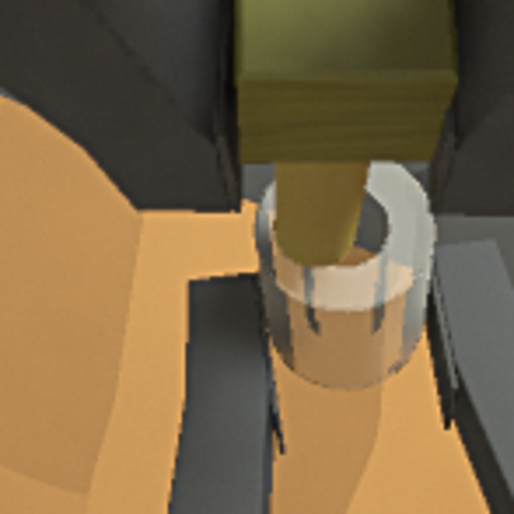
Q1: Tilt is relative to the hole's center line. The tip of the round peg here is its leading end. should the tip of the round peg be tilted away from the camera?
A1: no
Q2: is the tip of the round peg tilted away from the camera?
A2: yes
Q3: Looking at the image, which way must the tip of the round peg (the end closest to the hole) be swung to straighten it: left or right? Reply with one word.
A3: right
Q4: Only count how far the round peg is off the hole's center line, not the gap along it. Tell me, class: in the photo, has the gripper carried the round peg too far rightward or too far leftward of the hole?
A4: It has carried it too far leftward.
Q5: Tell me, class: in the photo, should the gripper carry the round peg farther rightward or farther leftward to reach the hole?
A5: It should carry it farther rightward.
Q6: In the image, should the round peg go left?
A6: No
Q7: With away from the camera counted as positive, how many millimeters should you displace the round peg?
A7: 3.4 mm
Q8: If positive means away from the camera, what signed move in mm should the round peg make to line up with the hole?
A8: +3.4 mm
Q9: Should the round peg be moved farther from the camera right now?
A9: Yes
